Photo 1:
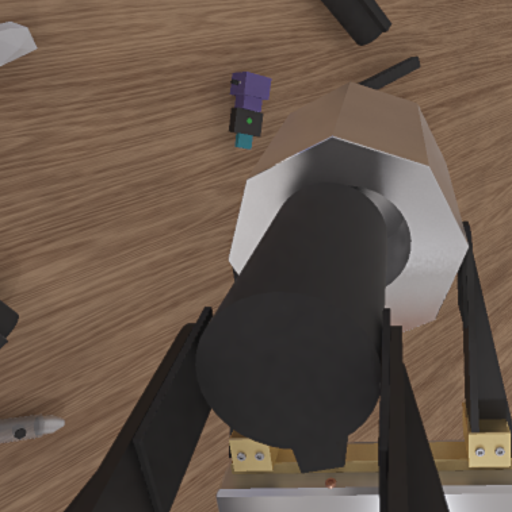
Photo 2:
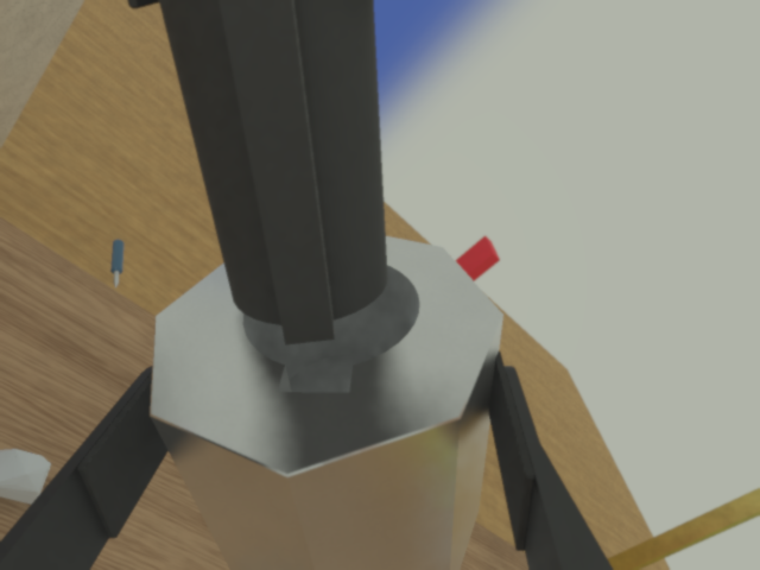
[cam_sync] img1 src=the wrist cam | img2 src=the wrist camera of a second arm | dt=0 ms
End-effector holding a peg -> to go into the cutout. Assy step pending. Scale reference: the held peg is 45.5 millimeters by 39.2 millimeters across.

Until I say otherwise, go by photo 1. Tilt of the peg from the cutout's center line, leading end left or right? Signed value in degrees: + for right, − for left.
1.6
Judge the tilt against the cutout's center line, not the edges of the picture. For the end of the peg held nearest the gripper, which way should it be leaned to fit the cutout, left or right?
right
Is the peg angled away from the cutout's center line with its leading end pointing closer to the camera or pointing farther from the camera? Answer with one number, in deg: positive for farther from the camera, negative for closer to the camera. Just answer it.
5.1
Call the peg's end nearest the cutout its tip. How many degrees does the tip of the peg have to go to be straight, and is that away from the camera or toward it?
5.1°, toward the camera
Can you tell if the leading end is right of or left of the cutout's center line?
Left
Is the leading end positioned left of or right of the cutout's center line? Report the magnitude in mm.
Left, 6.7 mm
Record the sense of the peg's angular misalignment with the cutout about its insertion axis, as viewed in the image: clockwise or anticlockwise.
anticlockwise
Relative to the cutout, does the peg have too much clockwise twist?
No.
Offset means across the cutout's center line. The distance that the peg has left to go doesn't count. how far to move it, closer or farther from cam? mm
farther, 3.2 mm
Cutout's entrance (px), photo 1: (348, 244)
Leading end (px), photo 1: (330, 238)
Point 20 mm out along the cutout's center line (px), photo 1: (344, 273)
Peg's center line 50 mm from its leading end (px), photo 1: (307, 310)
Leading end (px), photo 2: (310, 280)
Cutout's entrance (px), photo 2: (331, 304)
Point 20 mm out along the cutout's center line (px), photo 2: (321, 235)
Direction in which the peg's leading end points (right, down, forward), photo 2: [0.05, 0.86, 0.51]
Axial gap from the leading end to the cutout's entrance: 4.1 mm
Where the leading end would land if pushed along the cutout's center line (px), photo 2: (313, 293)
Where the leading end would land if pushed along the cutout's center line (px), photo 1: (331, 232)
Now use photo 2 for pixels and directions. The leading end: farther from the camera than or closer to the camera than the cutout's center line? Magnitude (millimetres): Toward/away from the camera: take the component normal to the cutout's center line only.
Farther, 6.1 mm
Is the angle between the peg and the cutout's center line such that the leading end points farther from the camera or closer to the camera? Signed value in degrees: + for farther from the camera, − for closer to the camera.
-5.2
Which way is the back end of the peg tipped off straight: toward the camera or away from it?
The back end is tipped away from the camera.
